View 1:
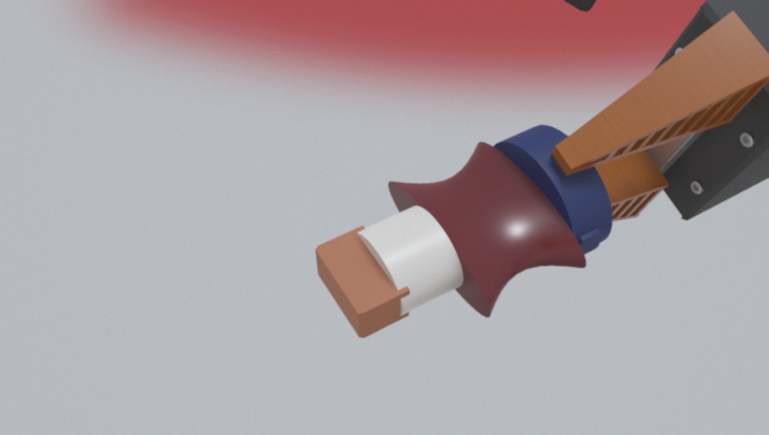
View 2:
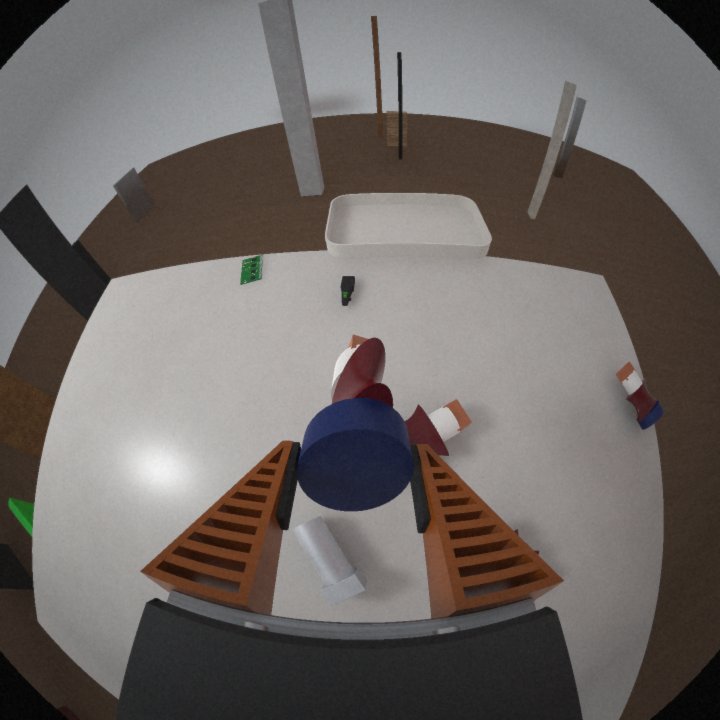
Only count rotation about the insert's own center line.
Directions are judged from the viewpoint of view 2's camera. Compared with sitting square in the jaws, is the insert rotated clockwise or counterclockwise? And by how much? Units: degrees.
clockwise, 16 degrees
